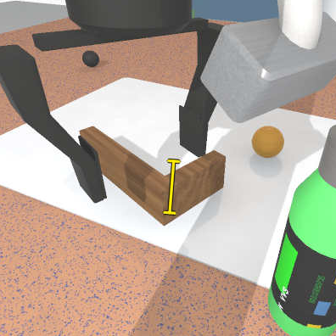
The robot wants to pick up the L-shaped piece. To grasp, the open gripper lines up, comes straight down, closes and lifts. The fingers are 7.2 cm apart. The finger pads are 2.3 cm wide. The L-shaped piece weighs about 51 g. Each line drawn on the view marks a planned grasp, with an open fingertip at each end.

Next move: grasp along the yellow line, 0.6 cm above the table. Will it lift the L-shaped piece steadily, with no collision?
No
